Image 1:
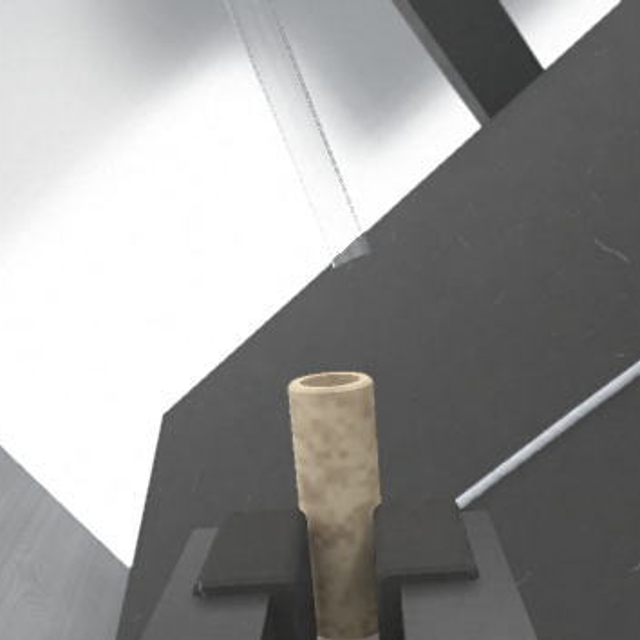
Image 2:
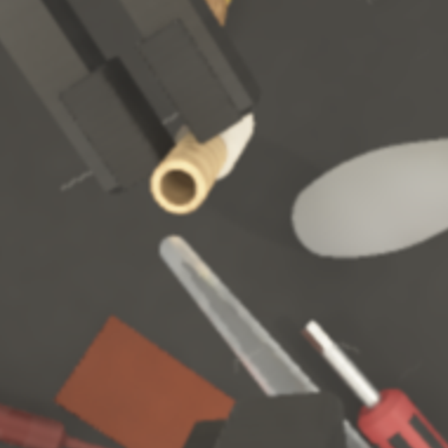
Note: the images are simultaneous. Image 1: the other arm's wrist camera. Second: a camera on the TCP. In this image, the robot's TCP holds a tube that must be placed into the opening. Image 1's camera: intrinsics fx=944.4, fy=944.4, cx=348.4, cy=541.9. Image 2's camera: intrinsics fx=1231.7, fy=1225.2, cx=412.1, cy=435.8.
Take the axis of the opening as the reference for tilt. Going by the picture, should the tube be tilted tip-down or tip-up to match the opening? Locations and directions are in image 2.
tip-up
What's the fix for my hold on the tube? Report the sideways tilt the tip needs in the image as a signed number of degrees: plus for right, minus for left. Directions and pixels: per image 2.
19°
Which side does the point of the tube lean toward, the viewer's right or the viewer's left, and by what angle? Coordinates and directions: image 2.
The viewer's left, 19°
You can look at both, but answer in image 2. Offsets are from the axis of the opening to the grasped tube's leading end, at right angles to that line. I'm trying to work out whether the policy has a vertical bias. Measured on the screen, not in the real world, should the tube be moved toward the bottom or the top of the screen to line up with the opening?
Top
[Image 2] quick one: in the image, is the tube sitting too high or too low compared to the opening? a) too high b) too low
b
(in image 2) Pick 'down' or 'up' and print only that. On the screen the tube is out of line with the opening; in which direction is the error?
down
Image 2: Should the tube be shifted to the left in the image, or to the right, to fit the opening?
It should be shifted to the left.
